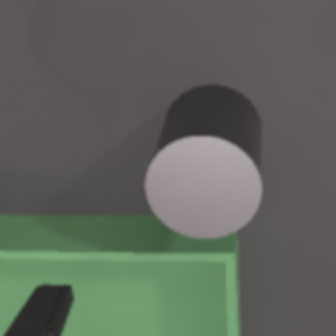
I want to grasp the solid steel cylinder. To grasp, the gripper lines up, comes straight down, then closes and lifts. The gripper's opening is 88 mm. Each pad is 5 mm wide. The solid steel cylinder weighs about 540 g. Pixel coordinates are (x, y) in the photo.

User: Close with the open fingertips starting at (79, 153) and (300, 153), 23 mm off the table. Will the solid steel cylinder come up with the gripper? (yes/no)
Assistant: yes
